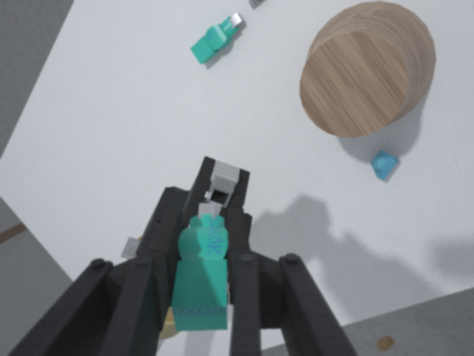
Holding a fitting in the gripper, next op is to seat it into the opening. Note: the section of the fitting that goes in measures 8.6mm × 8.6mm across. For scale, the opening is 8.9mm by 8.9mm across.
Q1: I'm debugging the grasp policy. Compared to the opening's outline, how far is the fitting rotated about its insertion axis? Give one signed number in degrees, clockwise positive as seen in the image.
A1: -21°

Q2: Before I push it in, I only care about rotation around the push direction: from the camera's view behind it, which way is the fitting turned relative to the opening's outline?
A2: Counterclockwise

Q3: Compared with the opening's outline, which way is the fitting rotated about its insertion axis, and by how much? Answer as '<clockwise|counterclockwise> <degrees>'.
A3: counterclockwise 21

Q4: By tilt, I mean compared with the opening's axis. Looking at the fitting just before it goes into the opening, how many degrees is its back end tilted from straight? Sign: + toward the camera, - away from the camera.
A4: +2°

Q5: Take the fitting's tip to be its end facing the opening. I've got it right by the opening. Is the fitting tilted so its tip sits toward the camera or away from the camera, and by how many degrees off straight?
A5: Tip away from the camera, 2°

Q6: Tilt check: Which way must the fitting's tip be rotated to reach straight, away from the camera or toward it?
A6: The tip must be rotated 2° toward the camera.

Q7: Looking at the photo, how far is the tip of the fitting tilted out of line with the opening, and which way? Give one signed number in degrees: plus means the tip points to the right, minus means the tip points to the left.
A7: -6°

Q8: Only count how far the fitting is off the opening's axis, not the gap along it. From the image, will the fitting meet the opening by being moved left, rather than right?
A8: No

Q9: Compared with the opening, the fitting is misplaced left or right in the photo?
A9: Left

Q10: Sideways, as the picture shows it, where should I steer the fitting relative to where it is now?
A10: Further right
